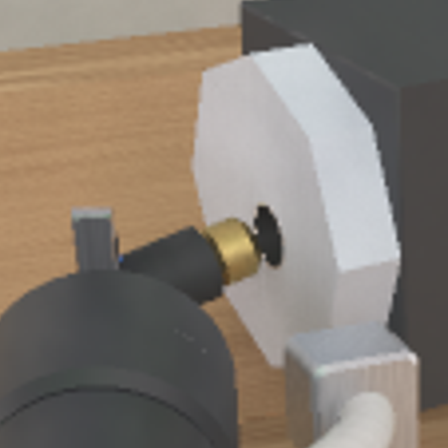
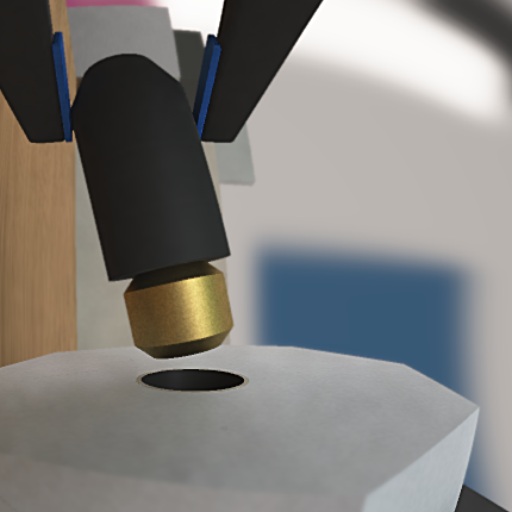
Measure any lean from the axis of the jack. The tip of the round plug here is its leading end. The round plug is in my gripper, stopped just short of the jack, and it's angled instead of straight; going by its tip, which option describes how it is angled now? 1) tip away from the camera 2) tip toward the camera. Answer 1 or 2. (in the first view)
2

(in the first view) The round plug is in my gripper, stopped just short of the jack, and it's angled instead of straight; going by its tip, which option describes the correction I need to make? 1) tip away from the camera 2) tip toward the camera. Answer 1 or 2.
1

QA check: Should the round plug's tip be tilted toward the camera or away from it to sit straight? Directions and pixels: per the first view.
The tip should be tilted 5° away from the camera.

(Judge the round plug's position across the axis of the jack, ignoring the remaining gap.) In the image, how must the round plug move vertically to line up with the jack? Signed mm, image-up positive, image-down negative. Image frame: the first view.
+0.6 mm

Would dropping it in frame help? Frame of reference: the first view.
No

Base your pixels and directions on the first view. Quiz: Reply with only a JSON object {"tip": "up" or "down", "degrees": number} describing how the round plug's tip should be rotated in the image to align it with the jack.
{"tip": "down", "degrees": 10}

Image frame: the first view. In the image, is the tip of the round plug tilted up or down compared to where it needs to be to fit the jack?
up

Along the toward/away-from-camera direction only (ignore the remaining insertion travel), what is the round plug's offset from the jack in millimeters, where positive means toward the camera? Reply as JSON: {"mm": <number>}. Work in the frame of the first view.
{"mm": -0.9}

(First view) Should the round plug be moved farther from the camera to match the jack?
No

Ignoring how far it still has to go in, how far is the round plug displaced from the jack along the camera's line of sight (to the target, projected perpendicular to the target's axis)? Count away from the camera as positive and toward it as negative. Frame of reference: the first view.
+0.9 mm
